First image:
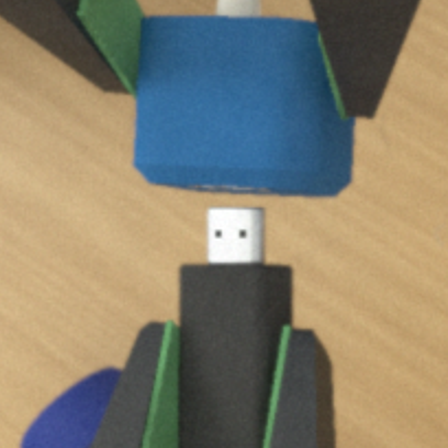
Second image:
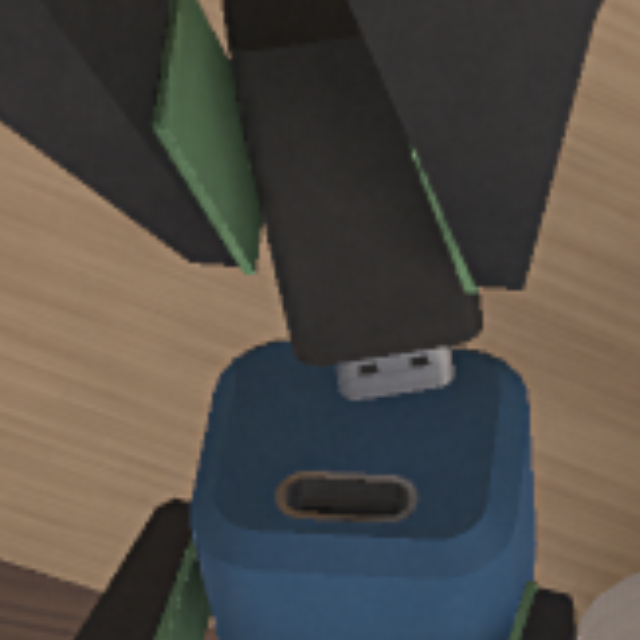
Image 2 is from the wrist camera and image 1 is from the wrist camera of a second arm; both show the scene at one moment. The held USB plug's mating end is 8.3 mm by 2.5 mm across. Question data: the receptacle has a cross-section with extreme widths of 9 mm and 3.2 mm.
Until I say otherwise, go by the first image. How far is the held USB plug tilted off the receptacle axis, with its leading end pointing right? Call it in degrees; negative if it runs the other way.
-3
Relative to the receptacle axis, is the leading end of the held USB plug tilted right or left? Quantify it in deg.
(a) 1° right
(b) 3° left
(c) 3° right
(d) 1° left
b
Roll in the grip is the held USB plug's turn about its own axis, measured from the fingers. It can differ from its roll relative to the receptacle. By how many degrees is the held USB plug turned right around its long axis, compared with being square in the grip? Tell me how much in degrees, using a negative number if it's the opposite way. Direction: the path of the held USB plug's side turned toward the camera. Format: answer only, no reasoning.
-17
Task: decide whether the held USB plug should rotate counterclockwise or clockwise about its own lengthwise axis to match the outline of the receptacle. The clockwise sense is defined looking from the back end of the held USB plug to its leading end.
clockwise
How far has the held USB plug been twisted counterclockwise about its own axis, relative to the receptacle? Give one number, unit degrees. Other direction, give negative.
14
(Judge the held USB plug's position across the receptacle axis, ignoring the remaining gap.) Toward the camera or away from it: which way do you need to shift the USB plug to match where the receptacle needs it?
Toward
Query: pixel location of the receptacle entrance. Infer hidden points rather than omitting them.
[229, 187]
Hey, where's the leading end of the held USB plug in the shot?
[236, 207]
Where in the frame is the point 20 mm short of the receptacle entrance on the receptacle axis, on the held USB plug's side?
[220, 356]
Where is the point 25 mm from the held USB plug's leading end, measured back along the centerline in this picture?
[235, 407]
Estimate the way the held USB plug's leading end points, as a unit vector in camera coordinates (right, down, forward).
[0.01, -1.00, -0.01]
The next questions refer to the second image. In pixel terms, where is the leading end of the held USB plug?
[397, 383]
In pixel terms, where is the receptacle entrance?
[347, 497]
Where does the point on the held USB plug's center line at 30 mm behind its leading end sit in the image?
[340, 71]
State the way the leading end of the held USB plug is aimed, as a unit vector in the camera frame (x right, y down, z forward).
[-0.01, 0.58, 0.81]
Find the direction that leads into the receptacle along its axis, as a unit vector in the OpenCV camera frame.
[-0.05, 0.57, 0.82]
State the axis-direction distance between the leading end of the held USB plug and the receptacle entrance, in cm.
0.20 cm
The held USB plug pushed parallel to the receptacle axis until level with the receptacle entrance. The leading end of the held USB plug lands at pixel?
[399, 400]
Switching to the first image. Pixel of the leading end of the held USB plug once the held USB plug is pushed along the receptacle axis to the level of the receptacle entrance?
[237, 192]
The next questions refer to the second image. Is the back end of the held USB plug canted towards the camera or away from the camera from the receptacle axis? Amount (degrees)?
away, 1°
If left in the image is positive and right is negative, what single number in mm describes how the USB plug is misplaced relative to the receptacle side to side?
-4.6 mm
